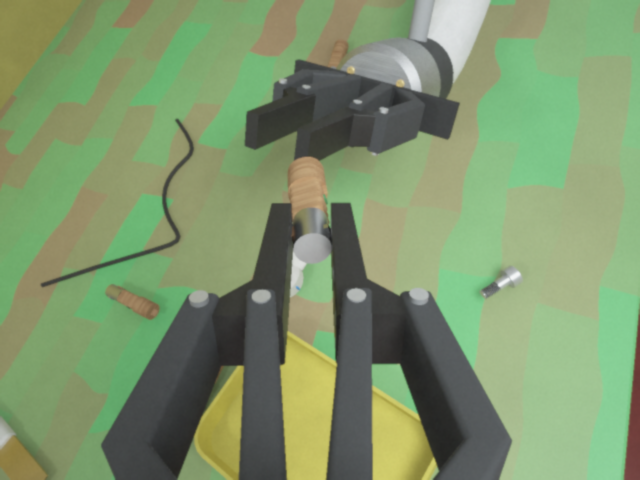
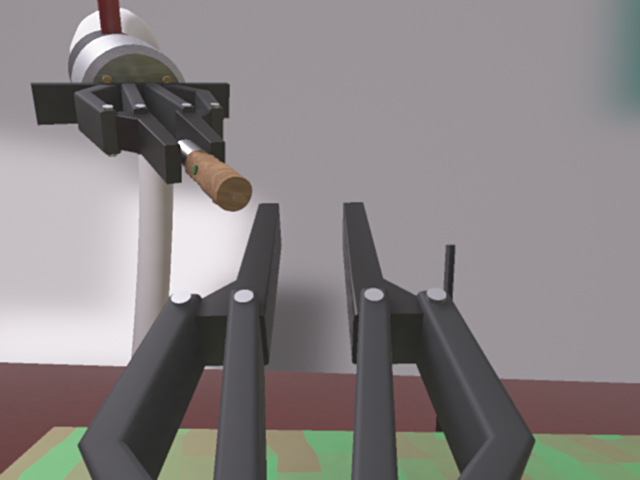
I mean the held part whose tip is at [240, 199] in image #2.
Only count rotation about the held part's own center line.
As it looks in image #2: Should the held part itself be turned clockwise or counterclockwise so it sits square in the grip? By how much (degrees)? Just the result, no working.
17° counterclockwise

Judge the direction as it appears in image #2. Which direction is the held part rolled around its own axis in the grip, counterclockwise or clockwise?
clockwise
